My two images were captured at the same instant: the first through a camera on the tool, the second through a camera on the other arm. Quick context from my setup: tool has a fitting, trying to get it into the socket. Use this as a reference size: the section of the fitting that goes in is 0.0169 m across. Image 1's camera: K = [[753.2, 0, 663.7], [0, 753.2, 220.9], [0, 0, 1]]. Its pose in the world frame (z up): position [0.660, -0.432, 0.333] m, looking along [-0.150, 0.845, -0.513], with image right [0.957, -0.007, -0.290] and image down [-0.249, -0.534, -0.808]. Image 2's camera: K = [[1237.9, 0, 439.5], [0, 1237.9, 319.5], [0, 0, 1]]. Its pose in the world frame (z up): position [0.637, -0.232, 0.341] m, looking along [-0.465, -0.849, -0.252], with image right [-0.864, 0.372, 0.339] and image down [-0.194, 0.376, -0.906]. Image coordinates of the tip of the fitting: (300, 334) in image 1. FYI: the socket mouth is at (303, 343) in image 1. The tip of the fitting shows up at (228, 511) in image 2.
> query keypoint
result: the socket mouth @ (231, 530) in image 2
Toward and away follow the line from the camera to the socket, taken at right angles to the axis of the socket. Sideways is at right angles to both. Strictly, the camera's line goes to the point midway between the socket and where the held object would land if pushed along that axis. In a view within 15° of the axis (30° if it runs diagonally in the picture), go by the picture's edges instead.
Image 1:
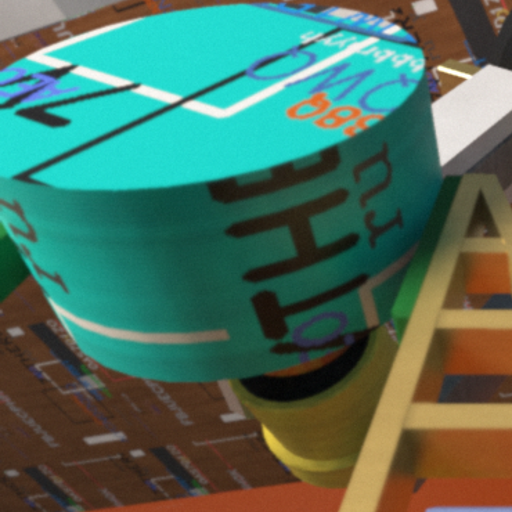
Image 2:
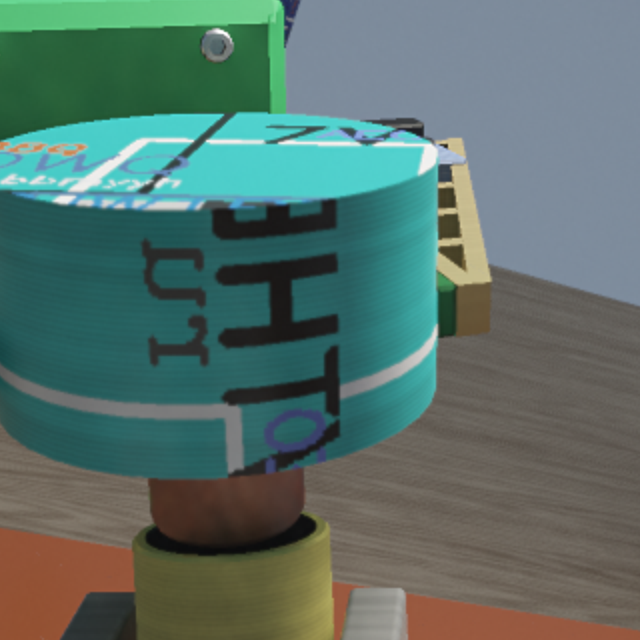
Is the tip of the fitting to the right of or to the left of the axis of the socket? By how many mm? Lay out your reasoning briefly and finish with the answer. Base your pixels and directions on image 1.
Tip at (300, 334), socket at (303, 343)
Gap along the axis ≈ 2.2 mm
Pushed straight in, it lands at (306, 342)
Its miss has a component of 2.3 px right
Scale that way ≈ 7.61 px/mm
Offset = 2.3 / 7.61 = 0.3 mm
Answer: 0.3 mm right
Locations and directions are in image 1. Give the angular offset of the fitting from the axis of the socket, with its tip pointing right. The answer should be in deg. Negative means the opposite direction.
-11
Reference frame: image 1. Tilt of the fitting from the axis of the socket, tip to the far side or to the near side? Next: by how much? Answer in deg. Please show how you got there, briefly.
If it were straight, the fitting would be seen about 41° from end-on
It's seen about 49° from end-on
Its back end leans 49 - 41 = 8° to the far side, so its tip points to the near side
Answer: 8° to the near side
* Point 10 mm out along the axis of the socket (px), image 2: (227, 442)
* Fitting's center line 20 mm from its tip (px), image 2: (220, 342)
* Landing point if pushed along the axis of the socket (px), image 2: (229, 530)
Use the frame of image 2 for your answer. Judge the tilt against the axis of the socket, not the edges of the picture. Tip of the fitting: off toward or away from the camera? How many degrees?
Away, 13°
